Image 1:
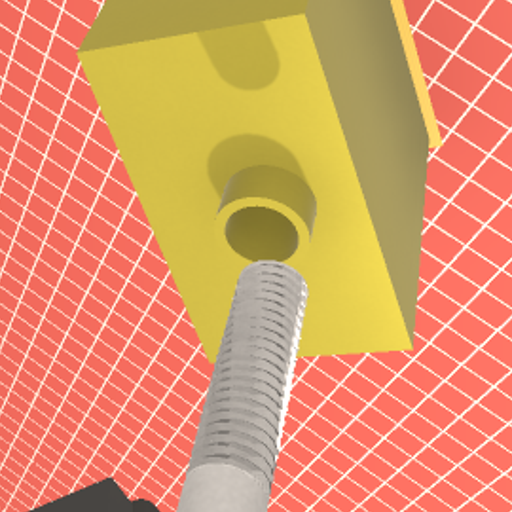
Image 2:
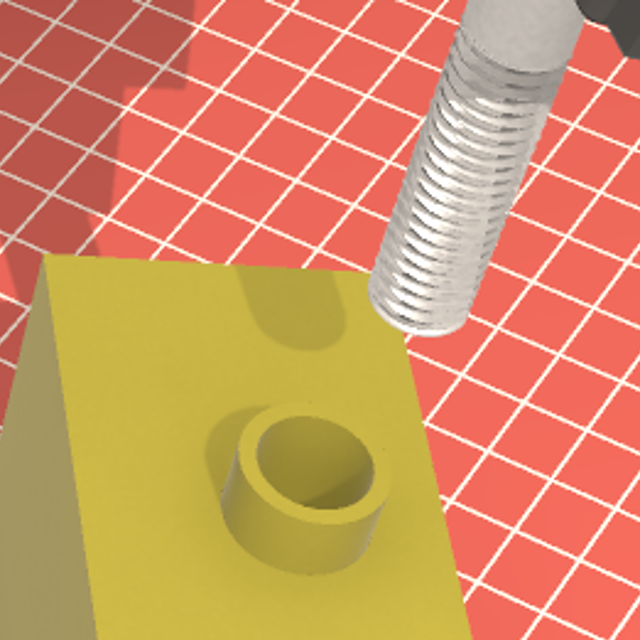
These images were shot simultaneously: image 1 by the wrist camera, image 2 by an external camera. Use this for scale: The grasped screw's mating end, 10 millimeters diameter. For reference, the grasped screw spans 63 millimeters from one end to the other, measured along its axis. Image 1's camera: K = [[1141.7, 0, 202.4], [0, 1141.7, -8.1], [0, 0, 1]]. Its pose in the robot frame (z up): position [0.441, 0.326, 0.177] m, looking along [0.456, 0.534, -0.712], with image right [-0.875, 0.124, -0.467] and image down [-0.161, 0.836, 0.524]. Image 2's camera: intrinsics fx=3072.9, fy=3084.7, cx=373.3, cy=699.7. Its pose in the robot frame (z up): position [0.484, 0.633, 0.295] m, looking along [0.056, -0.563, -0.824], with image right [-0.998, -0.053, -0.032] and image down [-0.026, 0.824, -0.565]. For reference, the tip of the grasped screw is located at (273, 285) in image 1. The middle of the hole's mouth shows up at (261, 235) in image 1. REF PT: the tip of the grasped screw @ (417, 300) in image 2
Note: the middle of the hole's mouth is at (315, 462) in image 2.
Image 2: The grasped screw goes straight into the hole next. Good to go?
No. Move the grasped screw 4 mm left and 8 mm closer to the camera. Then slide it straight in.

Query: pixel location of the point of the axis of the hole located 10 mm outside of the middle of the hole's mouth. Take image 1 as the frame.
(249, 281)

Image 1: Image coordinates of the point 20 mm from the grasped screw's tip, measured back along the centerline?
(246, 402)

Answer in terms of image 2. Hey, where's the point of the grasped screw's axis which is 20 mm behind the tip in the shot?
(477, 141)

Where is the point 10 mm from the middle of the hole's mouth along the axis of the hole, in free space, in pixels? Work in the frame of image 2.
(341, 392)

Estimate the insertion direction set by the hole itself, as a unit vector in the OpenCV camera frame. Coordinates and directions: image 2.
[-0.25, 0.59, 0.77]

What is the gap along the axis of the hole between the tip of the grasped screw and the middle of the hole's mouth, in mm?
17

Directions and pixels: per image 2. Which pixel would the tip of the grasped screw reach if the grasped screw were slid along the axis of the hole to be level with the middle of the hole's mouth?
(371, 422)

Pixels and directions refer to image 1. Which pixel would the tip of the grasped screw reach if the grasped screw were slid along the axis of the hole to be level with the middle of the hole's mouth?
(291, 203)
